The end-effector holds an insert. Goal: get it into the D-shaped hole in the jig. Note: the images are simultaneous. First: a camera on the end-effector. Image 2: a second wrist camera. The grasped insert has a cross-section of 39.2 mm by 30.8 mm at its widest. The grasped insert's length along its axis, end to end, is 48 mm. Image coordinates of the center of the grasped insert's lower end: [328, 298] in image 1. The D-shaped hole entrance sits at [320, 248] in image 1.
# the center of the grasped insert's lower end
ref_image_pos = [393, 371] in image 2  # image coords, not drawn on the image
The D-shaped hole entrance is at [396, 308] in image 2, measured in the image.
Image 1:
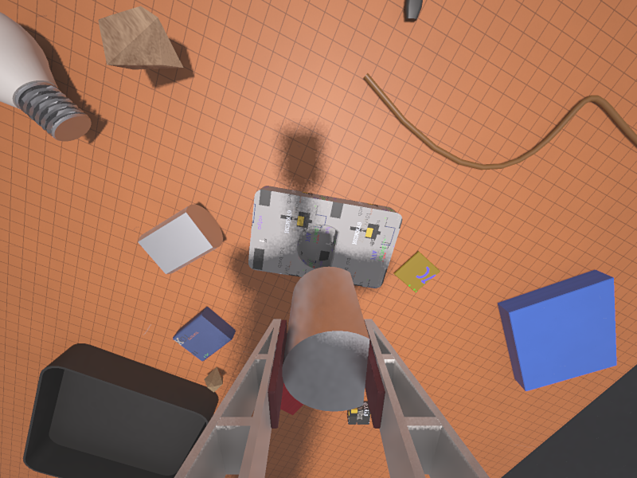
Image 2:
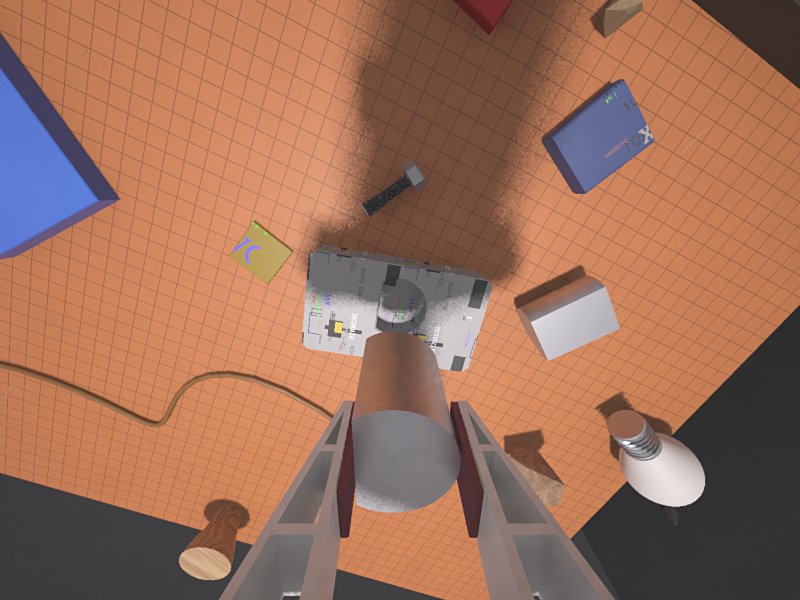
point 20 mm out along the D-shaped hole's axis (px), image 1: [321, 258]
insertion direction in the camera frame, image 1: [0.00, -0.34, 0.94]
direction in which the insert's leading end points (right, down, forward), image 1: [0.00, -0.34, 0.94]
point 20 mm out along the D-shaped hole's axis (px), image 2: [396, 321]
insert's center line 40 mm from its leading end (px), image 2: [392, 444]
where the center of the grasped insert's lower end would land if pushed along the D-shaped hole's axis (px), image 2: [393, 308]
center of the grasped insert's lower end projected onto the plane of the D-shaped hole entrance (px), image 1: [323, 248]

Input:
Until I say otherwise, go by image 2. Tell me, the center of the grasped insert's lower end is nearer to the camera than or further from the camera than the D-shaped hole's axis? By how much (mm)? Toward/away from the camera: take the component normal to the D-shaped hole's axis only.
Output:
0 mm

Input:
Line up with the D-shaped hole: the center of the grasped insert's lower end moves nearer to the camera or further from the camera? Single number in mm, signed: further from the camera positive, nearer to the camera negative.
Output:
0

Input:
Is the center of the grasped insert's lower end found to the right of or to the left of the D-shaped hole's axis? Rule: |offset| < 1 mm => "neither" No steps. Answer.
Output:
left

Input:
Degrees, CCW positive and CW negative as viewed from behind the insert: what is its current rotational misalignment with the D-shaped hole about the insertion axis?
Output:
10°

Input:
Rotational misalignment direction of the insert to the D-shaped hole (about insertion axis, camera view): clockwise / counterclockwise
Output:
counterclockwise
